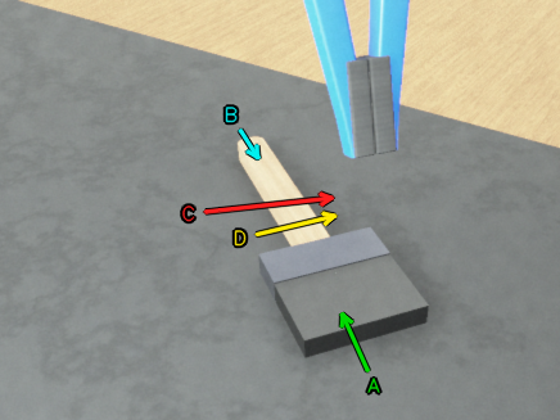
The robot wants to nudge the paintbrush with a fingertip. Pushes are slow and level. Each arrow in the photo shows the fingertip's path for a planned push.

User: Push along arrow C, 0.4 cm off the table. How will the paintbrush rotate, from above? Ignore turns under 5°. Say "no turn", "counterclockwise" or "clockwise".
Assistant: clockwise

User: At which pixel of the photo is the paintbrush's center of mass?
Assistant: [316, 250]

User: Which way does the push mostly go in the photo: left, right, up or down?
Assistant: right

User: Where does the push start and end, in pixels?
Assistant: From [206, 211] to [331, 198]
